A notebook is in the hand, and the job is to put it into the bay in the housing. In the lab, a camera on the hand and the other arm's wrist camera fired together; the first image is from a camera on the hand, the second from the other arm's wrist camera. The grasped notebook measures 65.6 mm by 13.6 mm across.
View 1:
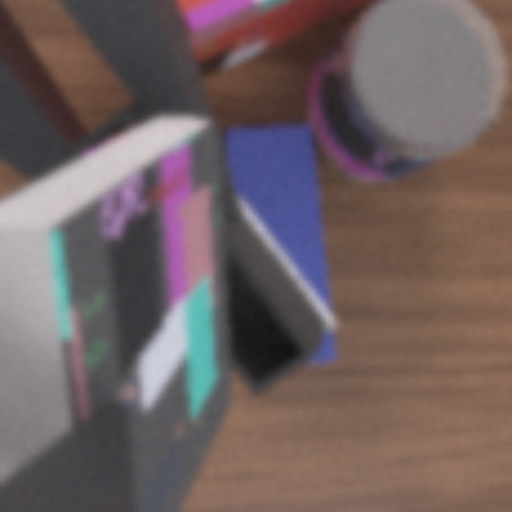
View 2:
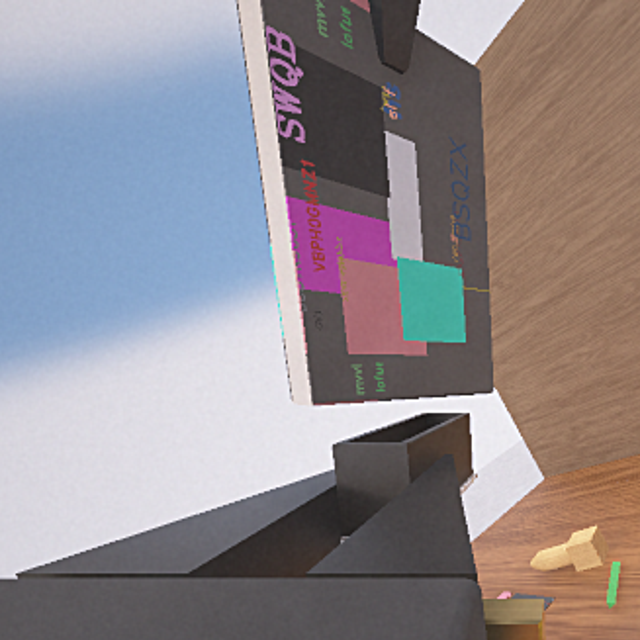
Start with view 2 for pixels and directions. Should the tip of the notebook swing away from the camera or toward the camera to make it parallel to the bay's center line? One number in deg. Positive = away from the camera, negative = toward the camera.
1

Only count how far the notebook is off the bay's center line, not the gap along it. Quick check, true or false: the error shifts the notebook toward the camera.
False

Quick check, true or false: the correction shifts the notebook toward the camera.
True

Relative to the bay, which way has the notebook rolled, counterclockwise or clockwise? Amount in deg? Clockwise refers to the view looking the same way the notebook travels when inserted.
Clockwise, 37°
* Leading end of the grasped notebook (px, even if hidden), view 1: (195, 266)
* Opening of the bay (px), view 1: (192, 260)
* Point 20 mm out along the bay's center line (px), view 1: (172, 282)
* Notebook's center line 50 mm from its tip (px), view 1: (139, 335)
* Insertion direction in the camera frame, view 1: [0.00, -0.39, 0.92]
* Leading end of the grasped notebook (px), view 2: (406, 398)
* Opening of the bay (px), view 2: (416, 424)
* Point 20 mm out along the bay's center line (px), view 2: (411, 363)
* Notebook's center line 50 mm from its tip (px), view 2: (393, 235)
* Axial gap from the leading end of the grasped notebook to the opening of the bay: 8.9 mm
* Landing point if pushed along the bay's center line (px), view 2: (409, 424)
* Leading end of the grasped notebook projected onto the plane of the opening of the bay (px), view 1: (204, 257)
